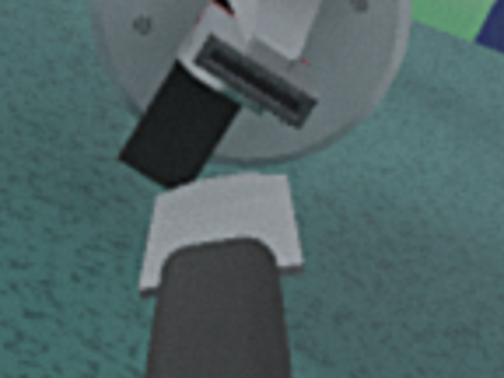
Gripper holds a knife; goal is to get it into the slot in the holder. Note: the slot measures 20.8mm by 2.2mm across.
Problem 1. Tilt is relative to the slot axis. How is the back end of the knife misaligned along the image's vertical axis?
Tilted up

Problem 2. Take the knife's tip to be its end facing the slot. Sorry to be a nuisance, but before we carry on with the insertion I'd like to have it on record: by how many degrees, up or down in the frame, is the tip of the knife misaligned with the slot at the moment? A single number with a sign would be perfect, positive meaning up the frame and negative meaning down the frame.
-3°

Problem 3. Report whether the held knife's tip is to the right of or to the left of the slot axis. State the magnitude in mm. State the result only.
7 mm left

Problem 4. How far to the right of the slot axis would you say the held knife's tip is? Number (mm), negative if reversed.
-7

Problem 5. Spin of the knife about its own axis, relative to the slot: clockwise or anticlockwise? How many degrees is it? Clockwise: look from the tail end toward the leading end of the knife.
41 degrees anticlockwise

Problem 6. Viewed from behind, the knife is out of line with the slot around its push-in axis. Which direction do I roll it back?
Clockwise

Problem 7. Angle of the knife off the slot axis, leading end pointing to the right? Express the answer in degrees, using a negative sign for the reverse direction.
0

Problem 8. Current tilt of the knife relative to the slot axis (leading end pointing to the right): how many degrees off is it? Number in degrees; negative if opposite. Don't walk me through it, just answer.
0
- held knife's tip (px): (222, 179)
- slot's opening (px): (255, 82)
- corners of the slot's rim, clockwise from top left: (214, 49), (302, 105), (296, 114), (208, 59)
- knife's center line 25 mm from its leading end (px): (222, 217)
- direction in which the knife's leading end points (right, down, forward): [-0.01, -0.35, 0.94]
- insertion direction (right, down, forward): [-0.01, -0.40, 0.92]

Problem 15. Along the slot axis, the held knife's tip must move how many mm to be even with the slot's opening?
Hard to tell from nearly end-on: roughly 46 to 77 mm. A look from the side would settle it.
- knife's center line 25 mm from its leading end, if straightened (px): (222, 227)
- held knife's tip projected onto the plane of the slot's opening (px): (222, 84)
